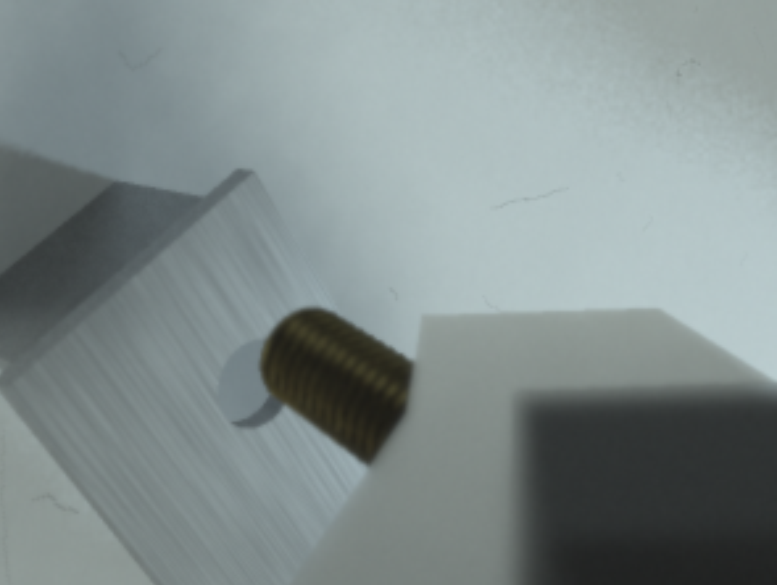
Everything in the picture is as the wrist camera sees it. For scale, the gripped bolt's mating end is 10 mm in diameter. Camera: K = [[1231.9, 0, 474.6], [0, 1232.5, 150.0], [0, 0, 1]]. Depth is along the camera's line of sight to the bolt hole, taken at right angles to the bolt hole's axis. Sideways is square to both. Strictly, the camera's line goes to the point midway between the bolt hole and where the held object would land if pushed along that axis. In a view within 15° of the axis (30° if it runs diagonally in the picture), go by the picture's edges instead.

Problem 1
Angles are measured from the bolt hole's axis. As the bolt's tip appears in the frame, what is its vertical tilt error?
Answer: Tip tilted up
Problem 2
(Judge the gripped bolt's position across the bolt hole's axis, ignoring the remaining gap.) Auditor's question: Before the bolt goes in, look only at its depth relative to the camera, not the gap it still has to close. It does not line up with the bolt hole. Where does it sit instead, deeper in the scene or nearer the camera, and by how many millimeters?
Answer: Nearer the camera, 11.6 mm
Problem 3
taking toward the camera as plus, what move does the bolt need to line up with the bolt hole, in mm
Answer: -11.6 mm
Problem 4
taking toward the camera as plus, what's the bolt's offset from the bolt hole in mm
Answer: +11.6 mm
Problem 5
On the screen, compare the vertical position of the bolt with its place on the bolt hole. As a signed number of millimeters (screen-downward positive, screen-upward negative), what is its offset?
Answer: -4.6 mm
